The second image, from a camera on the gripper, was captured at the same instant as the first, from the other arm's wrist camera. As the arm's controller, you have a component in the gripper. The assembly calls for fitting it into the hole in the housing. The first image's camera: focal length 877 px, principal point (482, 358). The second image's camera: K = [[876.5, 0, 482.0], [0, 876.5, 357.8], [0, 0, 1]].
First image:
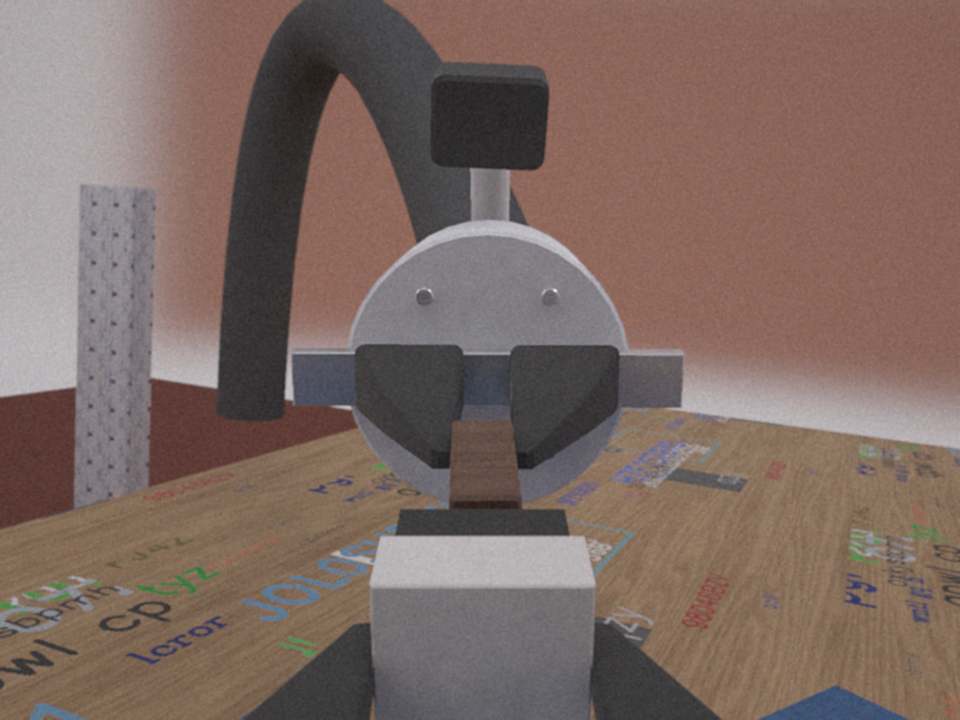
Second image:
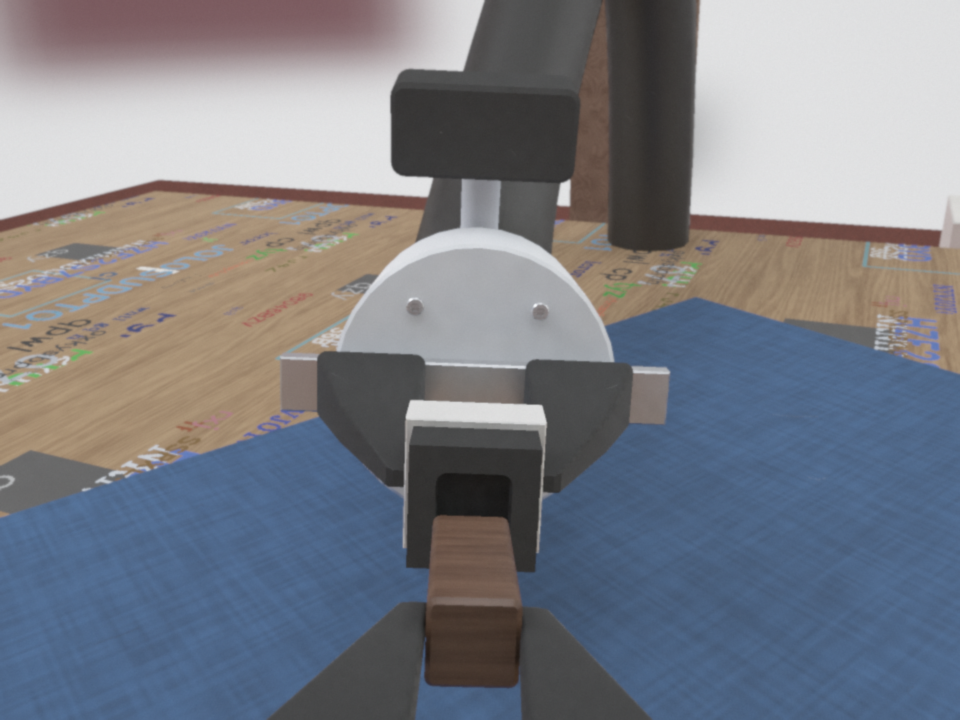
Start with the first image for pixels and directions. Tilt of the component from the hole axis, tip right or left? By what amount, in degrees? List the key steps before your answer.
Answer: Tip at (485, 529)
30 mm back along its center line: (482, 450)
If it were straight, that would be at (485, 460)
The difference has a component of 2.9 px left
At about 4.98 px/mm, that's 2.9 / 4.98 = 0.6 mm
Its rear end leans asin(0.6 / 30) = 1° that way, so its tip points right
Answer: 1° right
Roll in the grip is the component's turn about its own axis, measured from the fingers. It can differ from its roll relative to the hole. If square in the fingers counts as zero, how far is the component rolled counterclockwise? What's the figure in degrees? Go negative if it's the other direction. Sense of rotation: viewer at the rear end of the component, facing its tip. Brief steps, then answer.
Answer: Across its tip, its midline runs from (453, 529) to (517, 528)
Square in the fingers, that would run from (453, 529) to (517, 528)
So it's rolled about 0°
Answer: 0
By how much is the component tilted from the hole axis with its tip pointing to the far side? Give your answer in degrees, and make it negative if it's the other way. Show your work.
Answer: Tip at (485, 529)
30 mm back along its center line: (482, 450)
If it were straight, that would be at (485, 460)
The difference has a component of 9.9 px to the near side
At about 4.64 px/mm, that's 9.9 / 4.64 = 2.1 mm
Its rear end leans asin(2.1 / 30) = 4° that way, so its tip points to the far side
Answer: 4
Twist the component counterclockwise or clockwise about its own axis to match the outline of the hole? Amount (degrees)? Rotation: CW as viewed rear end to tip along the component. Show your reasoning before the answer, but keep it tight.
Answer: Across its tip, its midline runs from (453, 529) to (517, 528)
Matched to the hole, that would run from (453, 529) to (517, 528)
So it's rolled about 0°
Answer: 0°
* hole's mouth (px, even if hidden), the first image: (482, 582)
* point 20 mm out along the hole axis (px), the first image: (482, 521)
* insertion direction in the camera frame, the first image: [0.00, 0.27, -0.96]
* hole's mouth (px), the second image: (473, 509)
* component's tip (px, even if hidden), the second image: (469, 550)
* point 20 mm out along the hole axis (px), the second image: (472, 559)
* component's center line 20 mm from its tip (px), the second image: (471, 604)
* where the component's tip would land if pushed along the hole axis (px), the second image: (470, 509)
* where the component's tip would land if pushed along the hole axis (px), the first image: (485, 581)
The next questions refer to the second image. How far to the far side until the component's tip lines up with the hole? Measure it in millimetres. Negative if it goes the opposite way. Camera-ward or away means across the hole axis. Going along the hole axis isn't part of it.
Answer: 0.1
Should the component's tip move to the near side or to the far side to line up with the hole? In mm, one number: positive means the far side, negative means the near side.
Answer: 0.1
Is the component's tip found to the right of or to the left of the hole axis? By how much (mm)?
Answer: 0.5 mm left
